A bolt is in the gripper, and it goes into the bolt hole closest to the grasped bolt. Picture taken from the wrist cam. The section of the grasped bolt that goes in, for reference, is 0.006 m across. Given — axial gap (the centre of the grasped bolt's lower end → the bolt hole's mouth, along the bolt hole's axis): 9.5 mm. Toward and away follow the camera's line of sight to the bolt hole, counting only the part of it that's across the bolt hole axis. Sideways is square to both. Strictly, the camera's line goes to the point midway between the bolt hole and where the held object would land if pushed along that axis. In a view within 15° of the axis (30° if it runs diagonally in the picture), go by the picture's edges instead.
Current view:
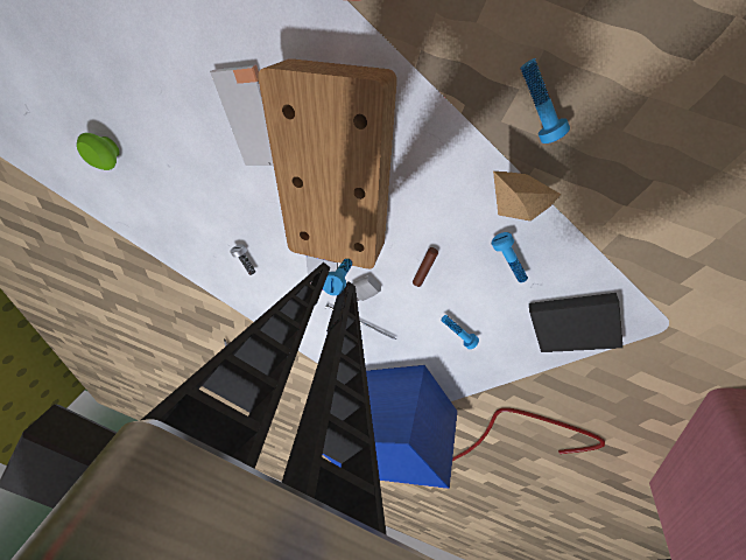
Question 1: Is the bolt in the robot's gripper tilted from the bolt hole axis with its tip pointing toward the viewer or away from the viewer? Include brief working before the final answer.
If it were straight, the bolt would be seen about 44° from end-on
It's seen about 24° from end-on
Its rear end leans 44 - 24 = 20° toward the viewer, so its tip points away from the viewer
=> Away
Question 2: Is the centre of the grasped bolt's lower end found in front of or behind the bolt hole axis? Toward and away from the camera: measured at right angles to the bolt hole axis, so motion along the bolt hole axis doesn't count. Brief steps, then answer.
Tip at (347, 262), bolt hole at (358, 247)
Gap along the axis ≈ 9.5 mm
Pushed straight in, it lands at (353, 253)
Its miss has a component of 7.7 px away from the viewer
Scale that way ≈ 1.29 px/mm
Offset = 7.7 / 1.29 = 6.0 mm
=> Behind
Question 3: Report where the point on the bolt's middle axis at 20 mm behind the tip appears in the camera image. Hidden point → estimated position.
(338, 276)
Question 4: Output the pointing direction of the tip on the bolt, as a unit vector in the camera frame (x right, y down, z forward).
[0.16, -0.39, 0.91]
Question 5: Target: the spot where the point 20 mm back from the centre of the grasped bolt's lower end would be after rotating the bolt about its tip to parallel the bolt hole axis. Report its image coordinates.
(334, 286)
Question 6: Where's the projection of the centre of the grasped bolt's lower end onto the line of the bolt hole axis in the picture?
(353, 257)
